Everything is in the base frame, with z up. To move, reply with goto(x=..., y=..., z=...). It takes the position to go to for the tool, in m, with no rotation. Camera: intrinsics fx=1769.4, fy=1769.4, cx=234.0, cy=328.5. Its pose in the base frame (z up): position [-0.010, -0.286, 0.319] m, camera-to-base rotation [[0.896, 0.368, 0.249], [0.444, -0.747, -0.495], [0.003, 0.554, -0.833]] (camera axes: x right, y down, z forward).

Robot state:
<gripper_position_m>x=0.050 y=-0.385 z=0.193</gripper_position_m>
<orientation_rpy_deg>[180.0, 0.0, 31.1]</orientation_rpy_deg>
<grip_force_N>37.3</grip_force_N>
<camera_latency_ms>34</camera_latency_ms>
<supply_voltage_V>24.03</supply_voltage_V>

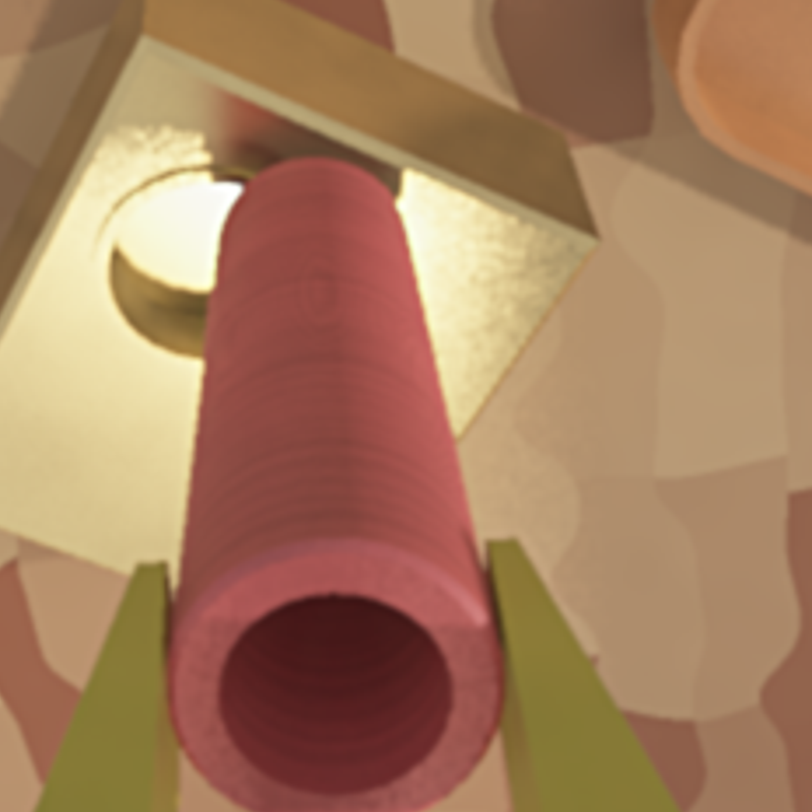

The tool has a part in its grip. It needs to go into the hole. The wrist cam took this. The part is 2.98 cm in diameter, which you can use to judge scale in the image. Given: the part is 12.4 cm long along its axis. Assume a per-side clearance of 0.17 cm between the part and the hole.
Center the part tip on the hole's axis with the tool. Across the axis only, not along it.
goto(x=0.040, y=-0.401, z=0.193)
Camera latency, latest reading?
34 ms
